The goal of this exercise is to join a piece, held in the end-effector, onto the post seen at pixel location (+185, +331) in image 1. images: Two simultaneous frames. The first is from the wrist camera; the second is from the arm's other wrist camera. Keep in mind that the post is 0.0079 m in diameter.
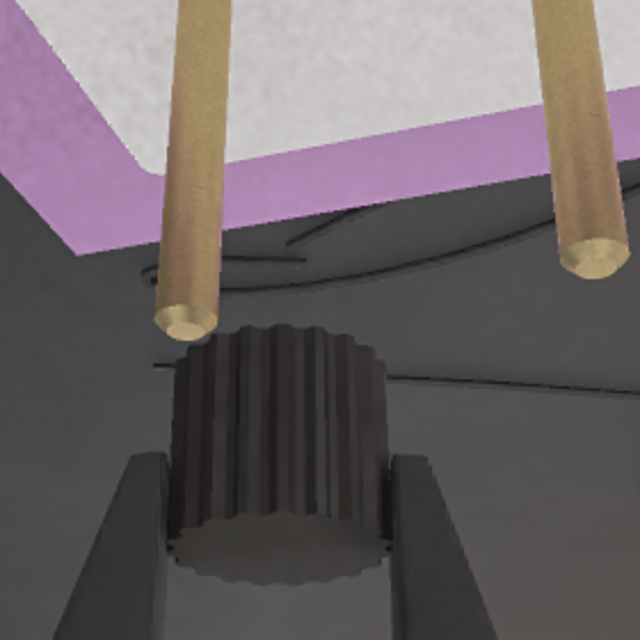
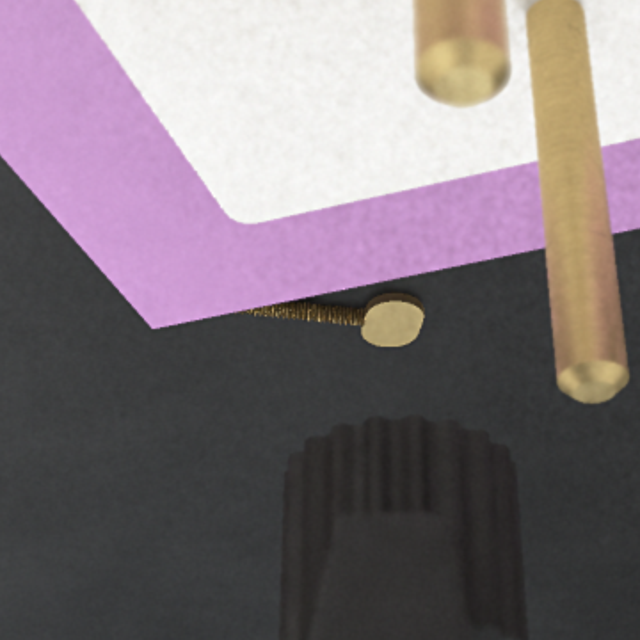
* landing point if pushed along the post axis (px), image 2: (398, 332)
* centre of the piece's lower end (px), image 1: (280, 373)
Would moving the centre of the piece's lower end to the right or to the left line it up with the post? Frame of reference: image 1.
left
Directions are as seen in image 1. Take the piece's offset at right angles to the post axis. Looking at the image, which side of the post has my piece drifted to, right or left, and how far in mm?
Right, 10.9 mm
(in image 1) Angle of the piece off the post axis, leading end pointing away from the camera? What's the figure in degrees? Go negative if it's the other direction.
0
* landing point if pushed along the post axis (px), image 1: (282, 241)
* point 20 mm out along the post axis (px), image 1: (176, 483)
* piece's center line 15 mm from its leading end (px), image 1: (279, 510)
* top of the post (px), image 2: (594, 392)
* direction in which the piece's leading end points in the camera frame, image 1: [-0.01, -0.85, 0.52]
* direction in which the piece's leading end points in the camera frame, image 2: [-0.03, -0.83, 0.56]
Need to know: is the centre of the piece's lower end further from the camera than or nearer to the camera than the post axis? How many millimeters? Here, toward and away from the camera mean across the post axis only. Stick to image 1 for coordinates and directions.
nearer, 22.1 mm
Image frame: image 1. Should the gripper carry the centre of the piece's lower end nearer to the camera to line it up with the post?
no
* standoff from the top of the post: 16.2 mm
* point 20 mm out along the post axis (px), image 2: (612, 560)
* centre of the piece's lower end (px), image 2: (400, 474)
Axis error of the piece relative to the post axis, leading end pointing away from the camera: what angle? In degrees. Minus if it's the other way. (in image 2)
+1
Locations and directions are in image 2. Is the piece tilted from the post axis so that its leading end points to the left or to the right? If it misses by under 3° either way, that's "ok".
ok
